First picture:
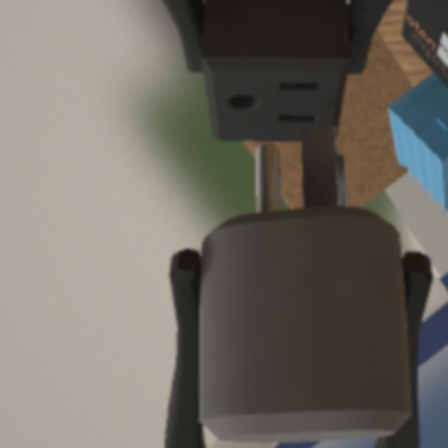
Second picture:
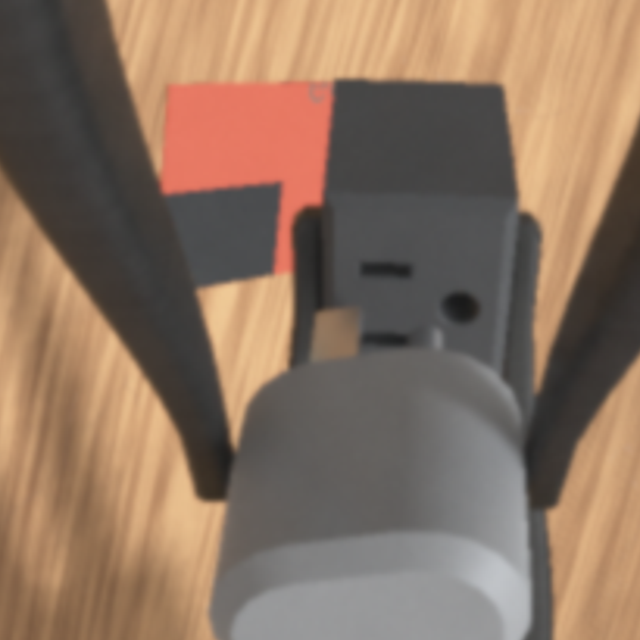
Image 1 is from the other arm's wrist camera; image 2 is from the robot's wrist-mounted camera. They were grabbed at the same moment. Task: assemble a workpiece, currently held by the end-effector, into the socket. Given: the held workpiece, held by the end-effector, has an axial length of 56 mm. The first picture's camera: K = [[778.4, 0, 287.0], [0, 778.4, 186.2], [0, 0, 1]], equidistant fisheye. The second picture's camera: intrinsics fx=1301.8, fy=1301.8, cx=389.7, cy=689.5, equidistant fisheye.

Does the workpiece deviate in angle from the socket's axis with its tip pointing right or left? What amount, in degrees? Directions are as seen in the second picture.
right, 1°

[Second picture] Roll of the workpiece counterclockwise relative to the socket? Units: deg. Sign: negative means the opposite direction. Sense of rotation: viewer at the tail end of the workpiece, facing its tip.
13

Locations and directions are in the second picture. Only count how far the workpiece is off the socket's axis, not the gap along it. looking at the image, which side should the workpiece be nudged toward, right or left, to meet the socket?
right

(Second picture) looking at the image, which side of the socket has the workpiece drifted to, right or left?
left

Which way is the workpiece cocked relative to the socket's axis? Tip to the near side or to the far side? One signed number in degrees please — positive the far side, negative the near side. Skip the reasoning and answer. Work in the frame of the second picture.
1
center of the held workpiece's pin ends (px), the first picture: (297, 145)
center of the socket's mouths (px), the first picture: (273, 103)
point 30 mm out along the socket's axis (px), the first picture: (271, 245)
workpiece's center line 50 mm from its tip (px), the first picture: (304, 405)
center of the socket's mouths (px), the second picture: (418, 307)
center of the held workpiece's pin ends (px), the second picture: (385, 342)
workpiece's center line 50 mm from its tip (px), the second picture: (369, 600)
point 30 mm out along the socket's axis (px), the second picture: (420, 440)
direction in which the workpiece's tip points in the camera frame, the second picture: [0.03, -0.78, 0.63]
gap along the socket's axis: 9 mm
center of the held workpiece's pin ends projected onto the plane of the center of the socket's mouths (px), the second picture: (386, 305)
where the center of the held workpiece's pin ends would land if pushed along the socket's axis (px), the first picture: (297, 104)

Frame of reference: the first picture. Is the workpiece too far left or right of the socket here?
right
